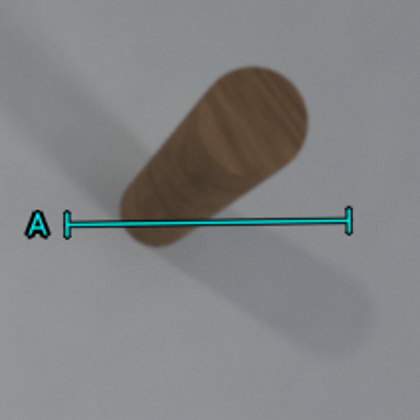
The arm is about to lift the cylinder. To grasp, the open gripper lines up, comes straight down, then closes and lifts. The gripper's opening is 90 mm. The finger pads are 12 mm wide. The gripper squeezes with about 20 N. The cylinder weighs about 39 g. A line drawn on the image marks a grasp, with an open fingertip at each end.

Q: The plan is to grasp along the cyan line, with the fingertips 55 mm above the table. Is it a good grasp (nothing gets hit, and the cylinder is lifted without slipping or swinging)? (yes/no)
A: no
